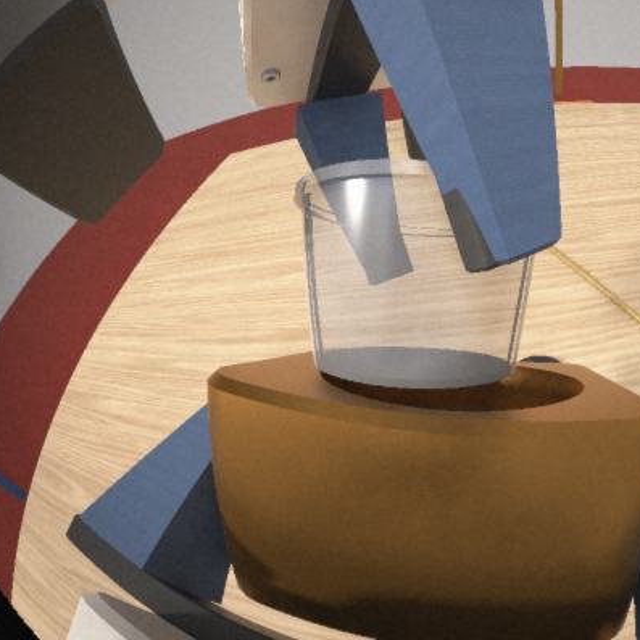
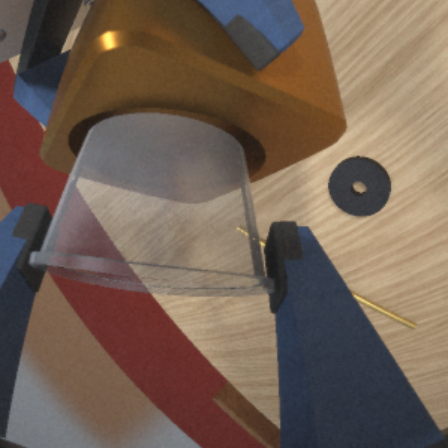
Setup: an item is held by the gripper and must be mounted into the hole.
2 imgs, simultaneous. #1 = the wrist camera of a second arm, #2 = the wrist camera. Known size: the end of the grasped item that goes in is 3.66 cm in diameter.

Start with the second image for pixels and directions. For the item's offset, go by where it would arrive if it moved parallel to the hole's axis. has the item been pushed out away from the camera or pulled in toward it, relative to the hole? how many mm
pulled in toward the camera, 7.6 mm

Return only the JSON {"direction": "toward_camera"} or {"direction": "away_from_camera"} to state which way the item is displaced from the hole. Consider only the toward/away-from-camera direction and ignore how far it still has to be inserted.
{"direction": "toward_camera"}

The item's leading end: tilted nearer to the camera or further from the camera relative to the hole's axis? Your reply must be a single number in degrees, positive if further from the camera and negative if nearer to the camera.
2
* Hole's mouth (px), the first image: [452, 377]
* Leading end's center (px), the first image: [414, 364]
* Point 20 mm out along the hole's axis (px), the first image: [458, 274]
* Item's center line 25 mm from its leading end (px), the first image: [420, 230]
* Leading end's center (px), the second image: [164, 156]
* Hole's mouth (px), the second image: [165, 160]
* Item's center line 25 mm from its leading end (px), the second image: [152, 265]
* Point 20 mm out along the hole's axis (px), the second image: [159, 238]
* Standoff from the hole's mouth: 2.3 mm
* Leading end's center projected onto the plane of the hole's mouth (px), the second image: [165, 147]
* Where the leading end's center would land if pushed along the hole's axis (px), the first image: [414, 377]

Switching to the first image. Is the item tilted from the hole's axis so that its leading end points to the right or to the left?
Right

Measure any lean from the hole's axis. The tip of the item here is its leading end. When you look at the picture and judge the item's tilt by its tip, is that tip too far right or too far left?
The tip is too far right.
